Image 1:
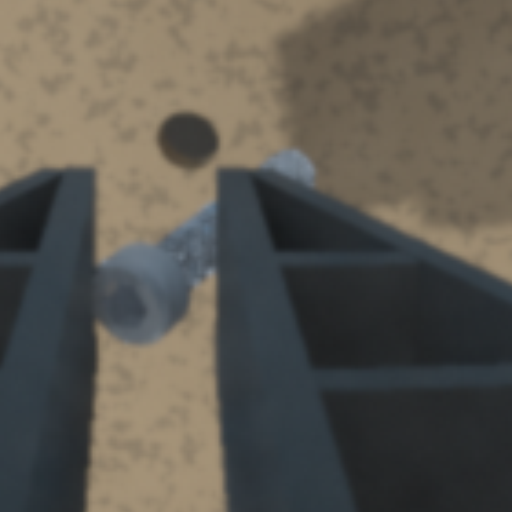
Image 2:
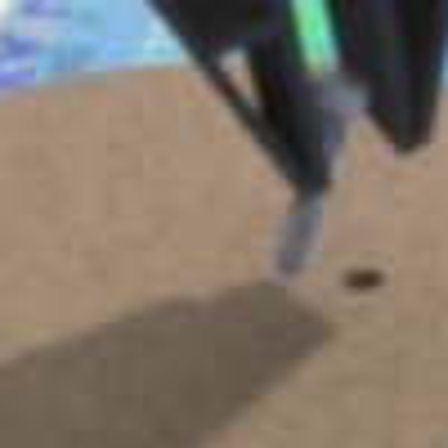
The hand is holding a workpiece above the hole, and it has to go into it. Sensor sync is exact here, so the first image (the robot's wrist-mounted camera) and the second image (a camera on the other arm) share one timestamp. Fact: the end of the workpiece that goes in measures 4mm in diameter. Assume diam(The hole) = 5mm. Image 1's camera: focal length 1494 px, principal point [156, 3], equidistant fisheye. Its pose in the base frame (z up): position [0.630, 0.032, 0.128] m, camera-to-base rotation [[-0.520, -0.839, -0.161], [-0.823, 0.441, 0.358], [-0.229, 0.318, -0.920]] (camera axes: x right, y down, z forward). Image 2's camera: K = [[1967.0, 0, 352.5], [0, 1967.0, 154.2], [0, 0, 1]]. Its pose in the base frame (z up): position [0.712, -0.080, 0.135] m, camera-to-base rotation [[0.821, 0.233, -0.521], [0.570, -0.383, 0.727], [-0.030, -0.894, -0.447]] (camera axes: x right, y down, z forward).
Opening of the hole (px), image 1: [188, 141]
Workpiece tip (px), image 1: [292, 172]
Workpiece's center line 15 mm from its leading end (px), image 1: [190, 254]
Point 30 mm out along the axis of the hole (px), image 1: [83, 339]
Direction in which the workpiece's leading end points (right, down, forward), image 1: [0.53, -0.28, 0.80]
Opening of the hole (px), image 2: [362, 279]
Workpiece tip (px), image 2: [287, 271]
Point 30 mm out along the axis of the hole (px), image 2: [354, 34]
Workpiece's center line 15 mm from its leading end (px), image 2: [323, 147]
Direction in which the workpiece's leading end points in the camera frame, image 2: [-0.27, 0.91, 0.32]
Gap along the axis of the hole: 3.1 mm
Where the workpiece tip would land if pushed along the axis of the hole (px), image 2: [289, 295]
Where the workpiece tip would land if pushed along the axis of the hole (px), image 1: [298, 155]
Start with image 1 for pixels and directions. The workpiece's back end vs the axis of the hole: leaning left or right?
Left
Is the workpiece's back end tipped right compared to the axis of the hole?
No
